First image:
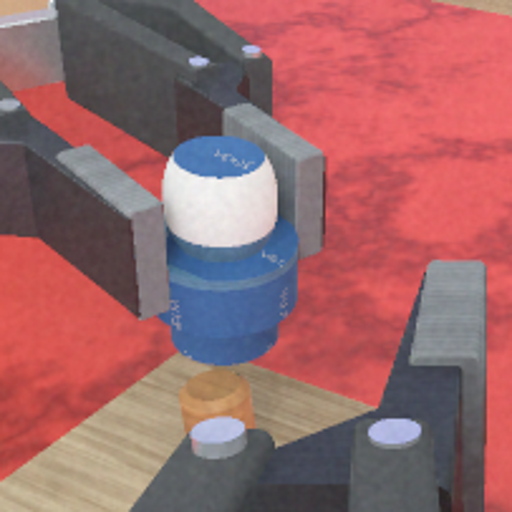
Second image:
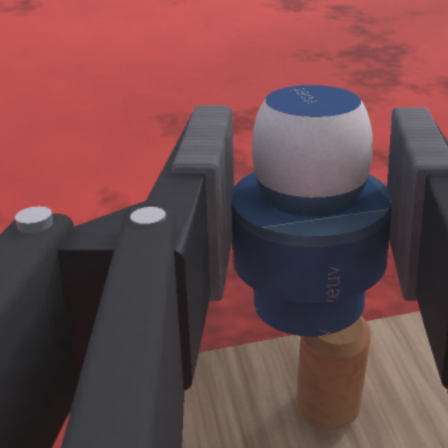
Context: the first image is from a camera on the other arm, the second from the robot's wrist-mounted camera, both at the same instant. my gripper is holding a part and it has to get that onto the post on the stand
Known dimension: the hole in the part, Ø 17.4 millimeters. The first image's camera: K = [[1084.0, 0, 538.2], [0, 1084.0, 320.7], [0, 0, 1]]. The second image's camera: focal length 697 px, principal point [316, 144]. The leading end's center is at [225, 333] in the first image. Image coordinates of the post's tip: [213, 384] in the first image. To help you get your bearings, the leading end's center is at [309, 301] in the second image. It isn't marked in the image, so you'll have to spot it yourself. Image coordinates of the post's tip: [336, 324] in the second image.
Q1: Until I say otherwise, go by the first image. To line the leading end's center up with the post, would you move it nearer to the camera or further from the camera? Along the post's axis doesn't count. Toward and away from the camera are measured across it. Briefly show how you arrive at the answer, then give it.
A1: The first image: leading end at [225, 333], post at [213, 384]
The second image: leading end at [309, 301], post at [336, 324]
Let g be the gap along the axis, d the offset away from the first image's camera, and s the offset to the right in the first image
s ≈ 4.6 mm
In the first image it looks 11.2 mm out along the axis: 0.81 g + 0.59 d - 0.01 s = 11.2
In the second image it looks 4.1 mm out along the axis: 0.72 g - 0.65 d + 0.25 s = 4.1
Solving: g = 9.5 mm, d = 6.0 mm
Final answer: nearer
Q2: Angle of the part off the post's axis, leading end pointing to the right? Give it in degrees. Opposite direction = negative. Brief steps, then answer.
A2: Leading end at [225, 333]
30 mm back along its center line: [221, 223]
If it were straight, that would be at [207, 218]
The difference has a component of 13.2 px to the right
At about 4.82 px/mm, that's 13.2 / 4.82 = 2.7 mm
Its top leans asin(2.7 / 30) = 5° that way, so its leading end points to the left
Final answer: -5
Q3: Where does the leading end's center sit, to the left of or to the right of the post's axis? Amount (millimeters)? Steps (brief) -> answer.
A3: Leading end at [225, 333], post at [213, 384]
Gap along the axis ≈ 9.5 mm
Pushed straight on, it lands at [230, 366]
Its miss has a component of 20.4 px to the right
Scale that way ≈ 4.46 px/mm
Offset = 20.4 / 4.46 = 4.6 mm
Final answer: right, 4.6 mm
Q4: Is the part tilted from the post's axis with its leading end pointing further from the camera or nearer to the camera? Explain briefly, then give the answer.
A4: If it were straight, the part would be seen about 57° from end-on
It's seen about 52° from end-on
Its top leans 57 - 52 = 5° nearer to the camera, so its leading end points further from the camera
Final answer: further
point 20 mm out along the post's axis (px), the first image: [200, 312]
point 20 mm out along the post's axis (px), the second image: [344, 255]
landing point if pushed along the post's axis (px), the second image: [306, 333]
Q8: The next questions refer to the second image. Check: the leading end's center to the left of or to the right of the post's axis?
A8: left
